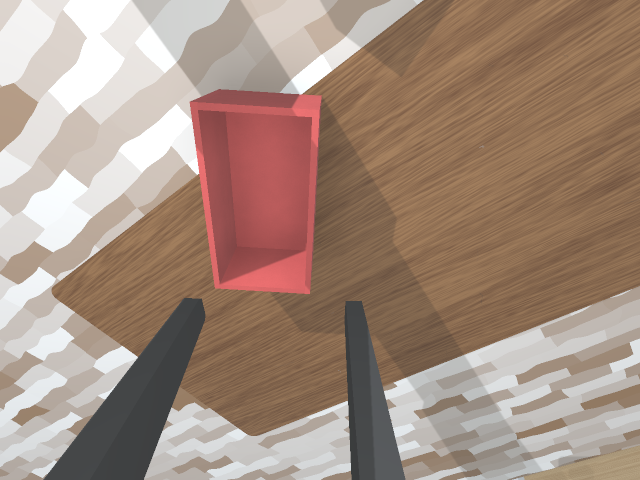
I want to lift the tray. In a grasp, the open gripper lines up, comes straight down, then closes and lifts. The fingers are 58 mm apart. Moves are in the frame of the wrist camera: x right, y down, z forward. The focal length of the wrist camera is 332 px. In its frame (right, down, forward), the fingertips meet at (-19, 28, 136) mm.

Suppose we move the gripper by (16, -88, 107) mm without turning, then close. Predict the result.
It's held firmly, and lifts cleanly.
